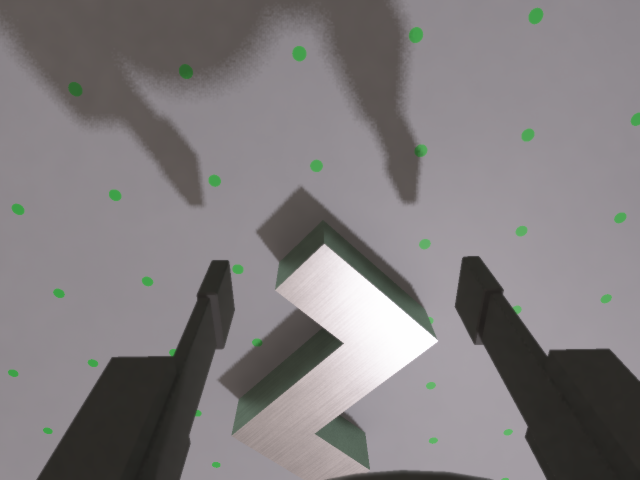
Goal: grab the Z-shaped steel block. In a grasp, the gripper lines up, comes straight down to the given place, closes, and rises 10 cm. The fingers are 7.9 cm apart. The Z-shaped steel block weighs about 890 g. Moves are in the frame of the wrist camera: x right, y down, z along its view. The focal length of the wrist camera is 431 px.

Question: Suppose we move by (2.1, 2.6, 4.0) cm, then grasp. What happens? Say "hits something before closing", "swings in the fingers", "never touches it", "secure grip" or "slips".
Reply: secure grip

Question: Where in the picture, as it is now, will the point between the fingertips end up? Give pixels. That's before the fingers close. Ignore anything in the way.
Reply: (388, 332)
